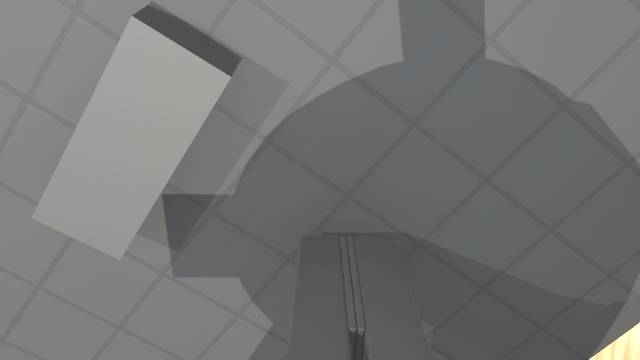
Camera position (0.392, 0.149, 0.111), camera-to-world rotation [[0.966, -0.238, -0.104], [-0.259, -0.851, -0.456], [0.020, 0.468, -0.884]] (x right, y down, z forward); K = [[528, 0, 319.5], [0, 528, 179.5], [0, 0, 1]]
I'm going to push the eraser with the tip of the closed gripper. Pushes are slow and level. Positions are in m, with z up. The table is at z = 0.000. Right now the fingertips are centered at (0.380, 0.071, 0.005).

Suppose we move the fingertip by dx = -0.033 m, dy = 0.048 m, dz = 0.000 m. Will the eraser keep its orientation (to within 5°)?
No
